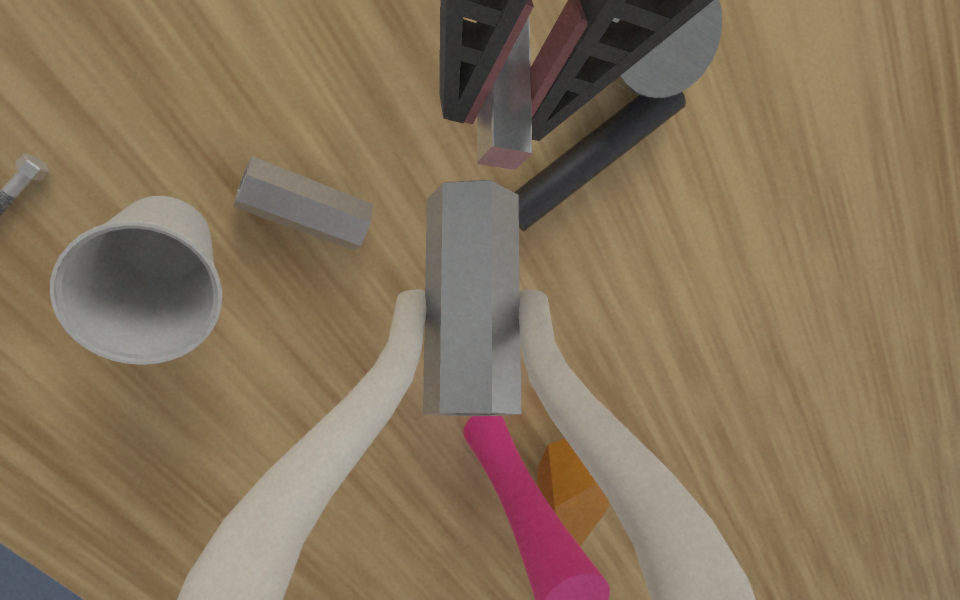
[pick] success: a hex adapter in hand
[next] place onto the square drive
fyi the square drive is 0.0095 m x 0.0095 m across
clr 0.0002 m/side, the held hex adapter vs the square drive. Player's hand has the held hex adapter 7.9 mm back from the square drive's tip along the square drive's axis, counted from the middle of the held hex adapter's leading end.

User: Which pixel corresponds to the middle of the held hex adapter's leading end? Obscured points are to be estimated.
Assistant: (472, 195)

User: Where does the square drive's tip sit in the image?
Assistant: (504, 158)

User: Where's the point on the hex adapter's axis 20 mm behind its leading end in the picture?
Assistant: (472, 285)

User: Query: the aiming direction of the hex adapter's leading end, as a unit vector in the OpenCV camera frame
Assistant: [0.00, -0.98, 0.21]

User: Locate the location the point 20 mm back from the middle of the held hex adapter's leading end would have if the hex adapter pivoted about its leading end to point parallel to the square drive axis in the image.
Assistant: (472, 285)

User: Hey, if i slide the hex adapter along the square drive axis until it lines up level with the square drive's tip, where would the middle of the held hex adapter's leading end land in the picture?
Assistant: (472, 161)

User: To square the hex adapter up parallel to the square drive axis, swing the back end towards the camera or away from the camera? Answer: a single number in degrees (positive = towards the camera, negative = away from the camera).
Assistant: 0

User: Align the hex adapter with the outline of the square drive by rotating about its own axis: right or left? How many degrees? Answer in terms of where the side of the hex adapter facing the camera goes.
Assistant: Left, 2°

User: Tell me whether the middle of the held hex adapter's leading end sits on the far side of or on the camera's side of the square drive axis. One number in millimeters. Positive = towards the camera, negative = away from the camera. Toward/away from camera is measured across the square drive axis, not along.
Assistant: -1.6
